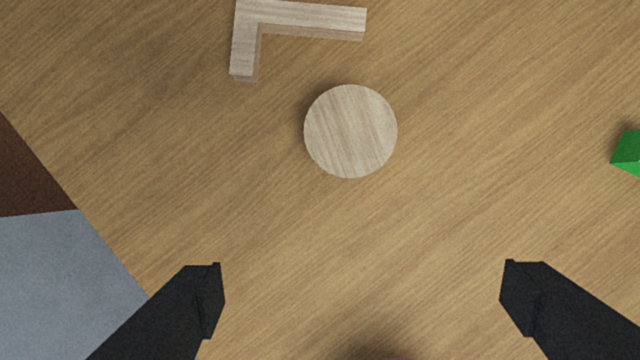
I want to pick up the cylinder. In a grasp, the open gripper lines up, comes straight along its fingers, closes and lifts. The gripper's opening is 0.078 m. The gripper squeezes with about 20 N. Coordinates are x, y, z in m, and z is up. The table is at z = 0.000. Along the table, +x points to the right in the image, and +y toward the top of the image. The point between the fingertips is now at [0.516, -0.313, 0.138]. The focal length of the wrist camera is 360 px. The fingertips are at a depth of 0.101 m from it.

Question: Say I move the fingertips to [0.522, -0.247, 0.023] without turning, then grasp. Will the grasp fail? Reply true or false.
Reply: false

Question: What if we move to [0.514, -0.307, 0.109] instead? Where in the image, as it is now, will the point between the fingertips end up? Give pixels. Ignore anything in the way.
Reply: [347, 243]

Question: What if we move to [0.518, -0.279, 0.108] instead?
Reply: [357, 167]
